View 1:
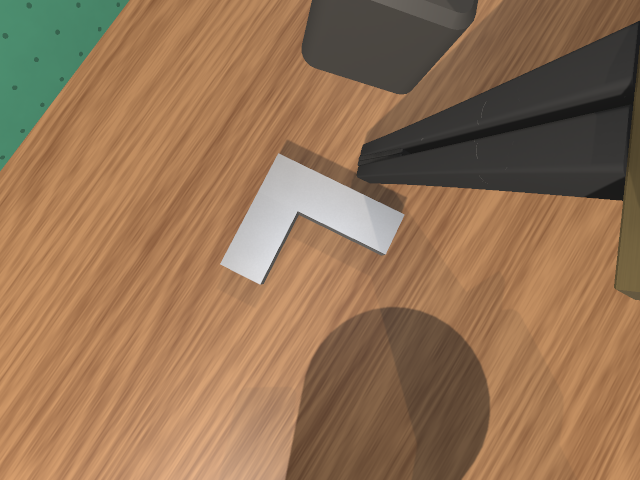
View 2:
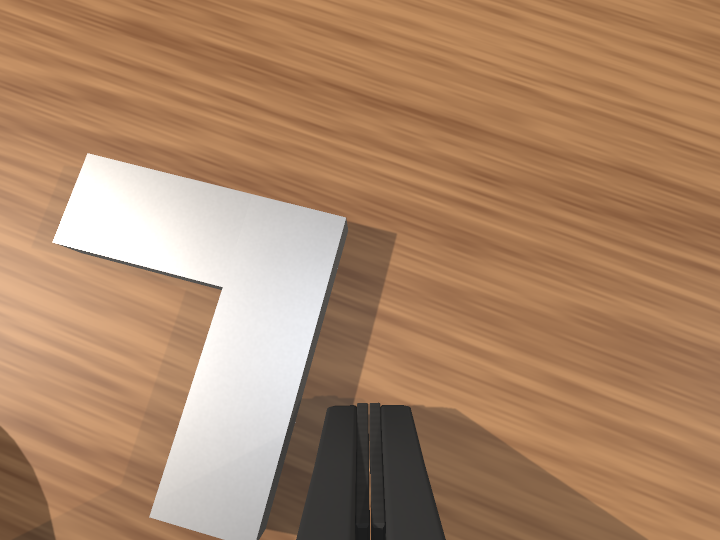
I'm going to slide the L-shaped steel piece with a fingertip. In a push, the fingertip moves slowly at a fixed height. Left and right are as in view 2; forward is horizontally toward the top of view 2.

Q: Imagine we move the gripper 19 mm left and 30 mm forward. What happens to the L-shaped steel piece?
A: It slides, and turns counterclockwise by about 10° (seen from above).

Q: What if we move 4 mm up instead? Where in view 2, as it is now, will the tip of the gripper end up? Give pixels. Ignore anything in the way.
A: (369, 421)
